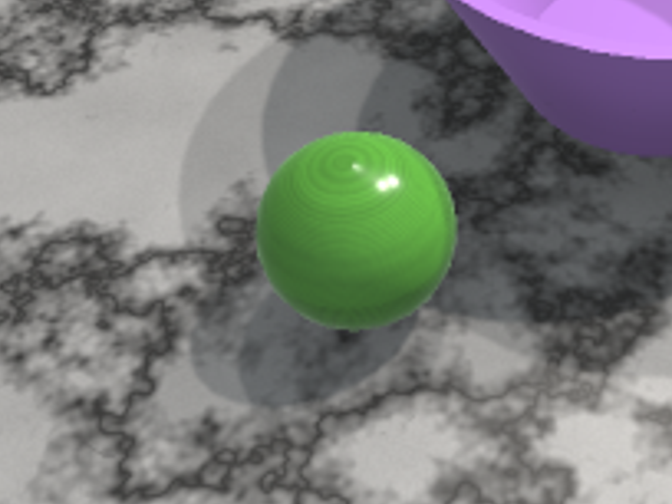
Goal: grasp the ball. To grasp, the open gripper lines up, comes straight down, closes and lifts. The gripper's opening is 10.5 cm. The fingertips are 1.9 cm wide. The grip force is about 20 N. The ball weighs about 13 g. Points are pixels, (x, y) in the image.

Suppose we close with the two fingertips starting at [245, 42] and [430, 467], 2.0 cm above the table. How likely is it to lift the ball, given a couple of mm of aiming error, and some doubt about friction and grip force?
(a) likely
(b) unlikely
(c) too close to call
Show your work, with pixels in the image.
Way in: clear.
The fingers overlap it by 1.5 cm from their tips.
Width at the pads: 3.3 cm
Once gripped, the pads press on it about 10° from head-on.
Weight: about 13 g
Center of mass: [357, 230], 0.5 cm horizontally from the middle of where it's gripped
The pads can hold that.
Answer: a
